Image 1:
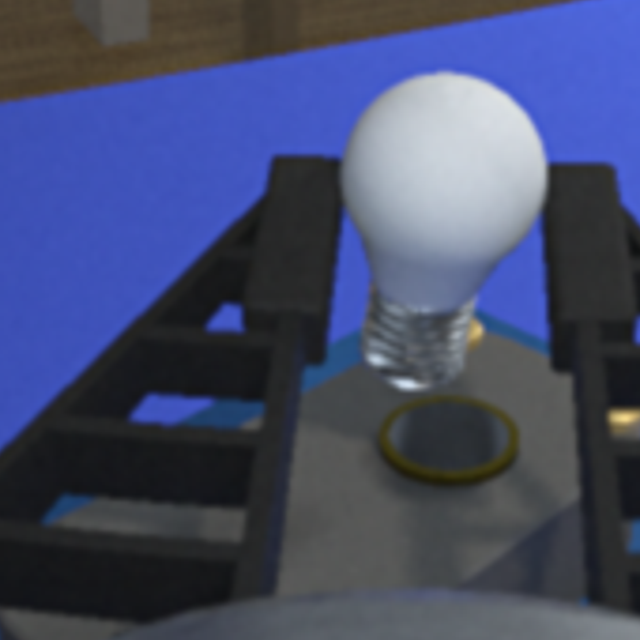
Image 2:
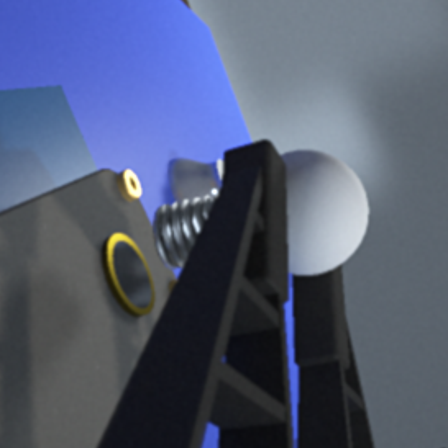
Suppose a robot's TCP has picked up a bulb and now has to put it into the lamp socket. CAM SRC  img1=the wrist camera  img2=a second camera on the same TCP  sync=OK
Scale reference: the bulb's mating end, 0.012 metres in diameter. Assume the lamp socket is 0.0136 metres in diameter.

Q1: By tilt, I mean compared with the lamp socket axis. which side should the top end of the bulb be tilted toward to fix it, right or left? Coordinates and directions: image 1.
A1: left
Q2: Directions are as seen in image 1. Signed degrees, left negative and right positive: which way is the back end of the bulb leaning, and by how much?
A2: +7°
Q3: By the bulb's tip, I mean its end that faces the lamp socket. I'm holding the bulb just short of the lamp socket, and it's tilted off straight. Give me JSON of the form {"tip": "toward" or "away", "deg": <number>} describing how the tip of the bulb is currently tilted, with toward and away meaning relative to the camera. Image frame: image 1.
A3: {"tip": "away", "deg": 9}
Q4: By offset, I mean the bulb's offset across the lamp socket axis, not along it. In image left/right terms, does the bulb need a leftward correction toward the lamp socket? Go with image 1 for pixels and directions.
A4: No
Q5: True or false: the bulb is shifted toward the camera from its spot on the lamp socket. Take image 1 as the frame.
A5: False
